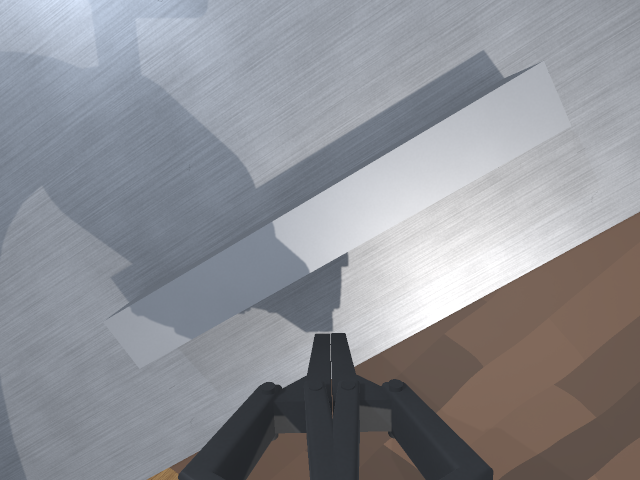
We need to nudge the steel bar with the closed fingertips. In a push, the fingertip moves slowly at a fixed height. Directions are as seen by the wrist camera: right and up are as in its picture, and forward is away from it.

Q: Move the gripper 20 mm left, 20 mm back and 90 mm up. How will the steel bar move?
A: It slides, and turns clockwise by about 35° (seen from above).

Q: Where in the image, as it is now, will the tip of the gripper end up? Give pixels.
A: [277, 121]

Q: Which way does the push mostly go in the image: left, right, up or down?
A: up

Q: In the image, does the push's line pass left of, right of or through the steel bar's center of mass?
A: Left of it
